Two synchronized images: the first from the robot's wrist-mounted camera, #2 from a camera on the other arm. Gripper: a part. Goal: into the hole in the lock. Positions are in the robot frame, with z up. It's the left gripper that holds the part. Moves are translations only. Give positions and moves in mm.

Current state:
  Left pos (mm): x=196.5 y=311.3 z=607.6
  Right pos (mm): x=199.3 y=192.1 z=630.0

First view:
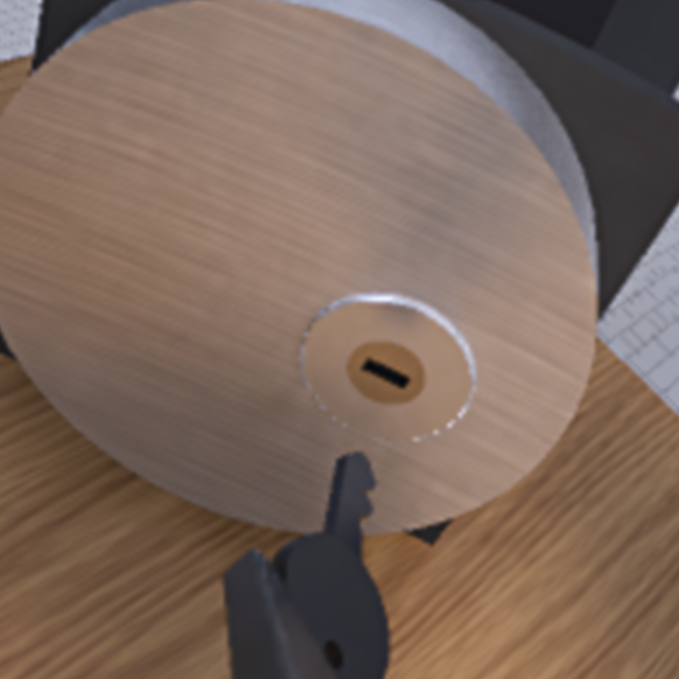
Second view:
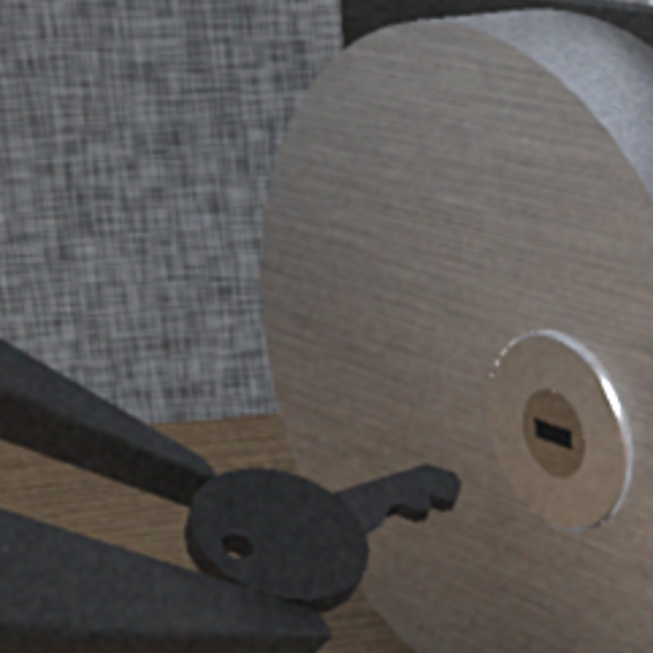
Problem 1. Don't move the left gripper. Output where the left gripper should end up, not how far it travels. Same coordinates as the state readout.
x=196.5 y=311.3 z=607.6
